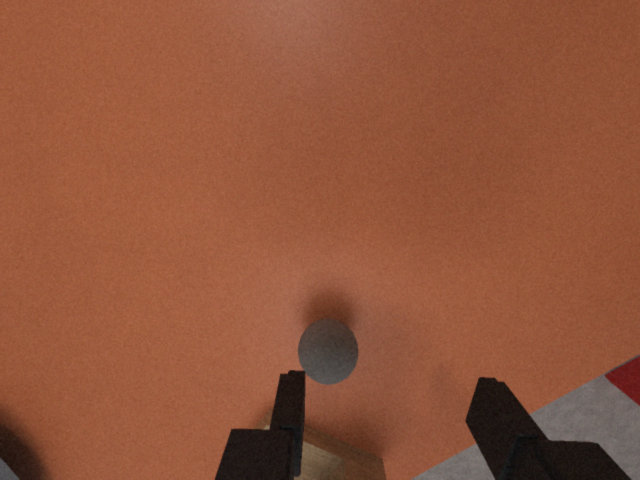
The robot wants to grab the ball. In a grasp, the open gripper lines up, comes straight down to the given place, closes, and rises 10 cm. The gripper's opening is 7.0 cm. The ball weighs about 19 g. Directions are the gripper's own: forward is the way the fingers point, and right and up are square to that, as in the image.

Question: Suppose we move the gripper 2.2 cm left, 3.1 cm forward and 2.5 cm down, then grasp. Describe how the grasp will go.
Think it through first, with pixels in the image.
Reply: Open fingertips: (269, 375) and (392, 379)
Their height above the table: 4.2 cm
Way in: clear.
Between the pads: nothing. They close 0.2 cm short of it.
Answer: The fingers miss it, and close on air.
